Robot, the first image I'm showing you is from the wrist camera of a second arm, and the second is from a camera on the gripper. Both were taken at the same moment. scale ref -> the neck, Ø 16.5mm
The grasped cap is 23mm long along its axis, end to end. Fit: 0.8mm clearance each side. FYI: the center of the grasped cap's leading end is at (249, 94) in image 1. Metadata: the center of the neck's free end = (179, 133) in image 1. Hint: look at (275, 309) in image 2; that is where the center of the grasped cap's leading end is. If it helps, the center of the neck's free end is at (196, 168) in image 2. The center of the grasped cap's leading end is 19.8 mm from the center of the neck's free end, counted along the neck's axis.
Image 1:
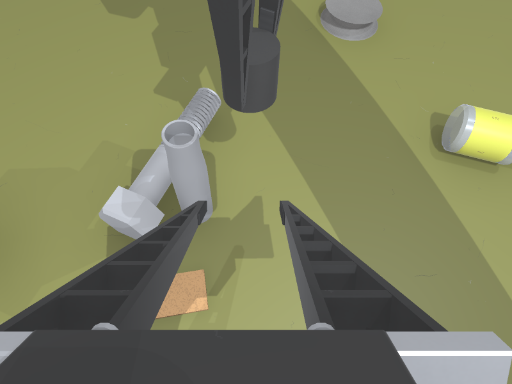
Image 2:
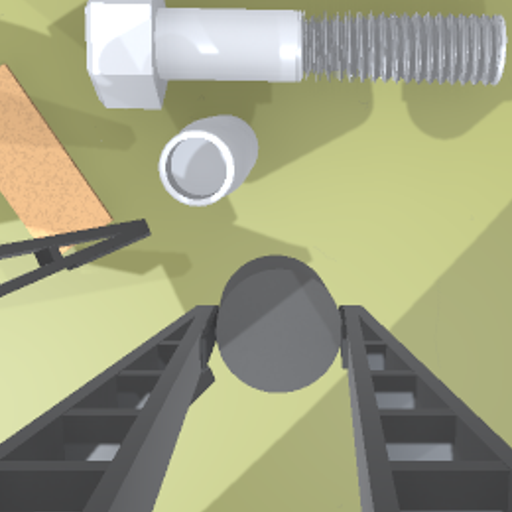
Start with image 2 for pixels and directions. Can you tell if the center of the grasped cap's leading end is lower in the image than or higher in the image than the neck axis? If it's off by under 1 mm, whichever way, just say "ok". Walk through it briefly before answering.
Leading end at (275, 309), neck at (196, 168)
Gap along the axis ≈ 19.8 mm
Pushed straight on, it lands at (277, 289)
Its miss has a component of 121.0 px toward the bottom of the picture
Scale that way ≈ 4.5 px/mm
Offset = 121.0 / 4.5 = 26.9 mm
Answer: Lower
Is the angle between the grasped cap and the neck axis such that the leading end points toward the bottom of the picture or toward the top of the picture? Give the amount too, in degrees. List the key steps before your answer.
Leading end at (275, 309)
20 mm back along its center line: (278, 328)
If it were straight, that would be at (272, 335)
The difference has a component of 6.6 px toward the top of the picture
At about 5.37 px/mm, that's 6.6 / 5.37 = 1.2 mm
Its rear end leans asin(1.2 / 20) = 3° that way, so its leading end points toward the bottom of the picture
Answer: Down, 3 degrees
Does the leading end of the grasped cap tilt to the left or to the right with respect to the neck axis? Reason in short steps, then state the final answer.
Leading end at (275, 309)
20 mm back along its center line: (278, 328)
If it were straight, that would be at (272, 335)
The difference has a component of 6.2 px to the right
At about 5.55 px/mm, that's 6.2 / 5.55 = 1.1 mm
Its rear end leans asin(1.1 / 20) = 3° that way, so its leading end points to the left
Answer: Left
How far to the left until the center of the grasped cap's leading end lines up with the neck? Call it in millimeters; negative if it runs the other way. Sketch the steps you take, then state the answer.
Leading end at (275, 309), neck at (196, 168)
Gap along the axis ≈ 19.8 mm
Pushed straight on, it lands at (277, 289)
Its miss has a component of 78.5 px to the right
Scale that way ≈ 4.54 px/mm
Offset = 78.5 / 4.54 = 17.3 mm
Answer: 17.3
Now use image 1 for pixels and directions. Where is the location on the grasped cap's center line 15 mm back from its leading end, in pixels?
(249, 63)
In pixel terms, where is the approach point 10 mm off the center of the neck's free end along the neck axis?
(176, 118)
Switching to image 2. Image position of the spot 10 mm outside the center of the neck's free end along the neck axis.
(191, 172)
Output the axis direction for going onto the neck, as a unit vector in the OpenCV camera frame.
[-0.02, -0.22, 0.98]
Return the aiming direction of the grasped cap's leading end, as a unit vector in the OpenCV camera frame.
[-0.08, -0.15, 0.99]
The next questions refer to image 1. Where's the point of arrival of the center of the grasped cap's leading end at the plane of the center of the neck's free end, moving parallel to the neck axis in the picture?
(248, 125)
